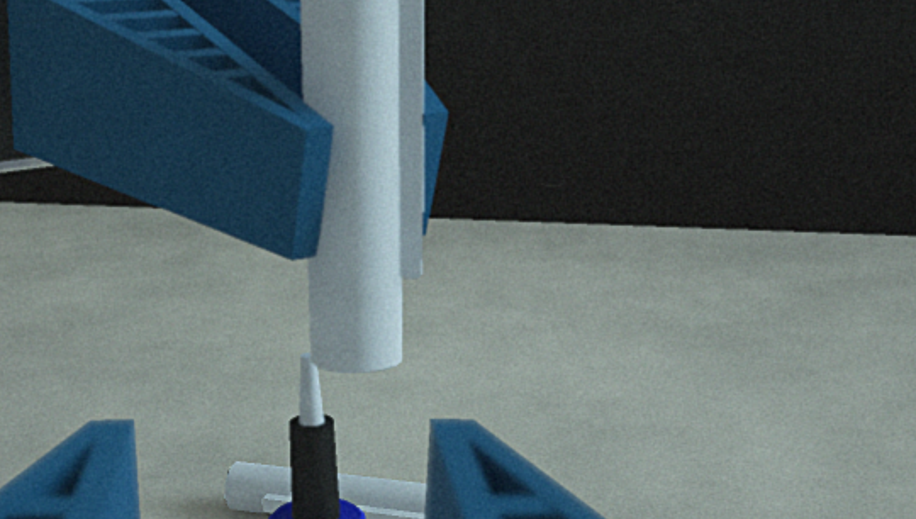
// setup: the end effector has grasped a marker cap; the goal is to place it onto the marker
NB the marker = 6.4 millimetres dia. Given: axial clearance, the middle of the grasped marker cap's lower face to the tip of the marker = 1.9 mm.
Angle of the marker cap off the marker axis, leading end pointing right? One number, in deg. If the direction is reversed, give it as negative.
-1
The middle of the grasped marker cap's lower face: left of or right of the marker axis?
right
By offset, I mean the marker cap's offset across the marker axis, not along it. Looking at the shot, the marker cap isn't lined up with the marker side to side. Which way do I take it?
Left
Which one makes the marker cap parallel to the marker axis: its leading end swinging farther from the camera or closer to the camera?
farther
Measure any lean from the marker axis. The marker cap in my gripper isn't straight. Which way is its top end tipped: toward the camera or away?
Away from the camera.
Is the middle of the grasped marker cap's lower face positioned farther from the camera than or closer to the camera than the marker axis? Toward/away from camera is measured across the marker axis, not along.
closer
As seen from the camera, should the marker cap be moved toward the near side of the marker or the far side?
far
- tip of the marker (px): (308, 355)
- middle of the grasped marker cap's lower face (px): (356, 361)
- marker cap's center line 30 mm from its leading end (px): (352, 95)
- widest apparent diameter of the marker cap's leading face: 92 px
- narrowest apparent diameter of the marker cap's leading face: 25 px
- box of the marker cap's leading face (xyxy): [310, 348, 402, 374]
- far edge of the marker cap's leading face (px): (354, 348)
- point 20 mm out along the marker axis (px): (299, 195)
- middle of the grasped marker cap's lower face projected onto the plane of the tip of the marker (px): (356, 376)
